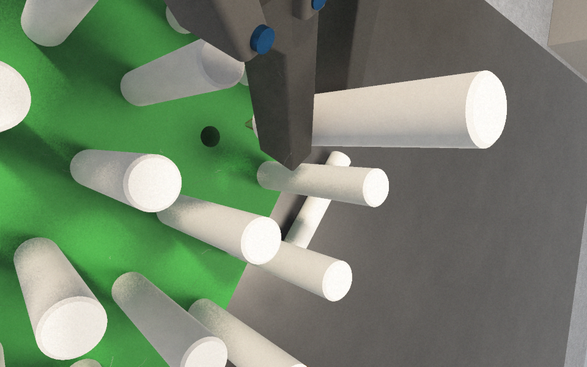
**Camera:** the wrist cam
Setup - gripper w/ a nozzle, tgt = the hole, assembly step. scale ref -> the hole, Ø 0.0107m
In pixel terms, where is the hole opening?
[210, 136]
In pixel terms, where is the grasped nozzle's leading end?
[247, 124]
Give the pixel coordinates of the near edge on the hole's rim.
[200, 137]
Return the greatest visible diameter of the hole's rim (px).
21
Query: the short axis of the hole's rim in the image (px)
19
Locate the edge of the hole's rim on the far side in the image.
[220, 136]
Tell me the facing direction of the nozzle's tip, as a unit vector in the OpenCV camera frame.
[-0.61, -0.08, 0.79]
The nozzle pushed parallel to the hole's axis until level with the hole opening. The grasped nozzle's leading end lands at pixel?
[192, 127]
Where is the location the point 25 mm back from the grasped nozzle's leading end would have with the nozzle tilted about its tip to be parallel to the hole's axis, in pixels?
[285, 122]
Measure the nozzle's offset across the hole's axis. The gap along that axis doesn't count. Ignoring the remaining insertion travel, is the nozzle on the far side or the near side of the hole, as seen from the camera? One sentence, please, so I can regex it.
It is on the near side.
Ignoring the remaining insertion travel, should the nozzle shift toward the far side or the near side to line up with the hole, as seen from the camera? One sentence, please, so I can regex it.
It should shift toward the far side.
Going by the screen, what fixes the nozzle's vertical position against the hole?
Bring it lower
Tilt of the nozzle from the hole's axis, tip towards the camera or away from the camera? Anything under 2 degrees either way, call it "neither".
neither
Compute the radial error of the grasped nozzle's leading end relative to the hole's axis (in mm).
10.4
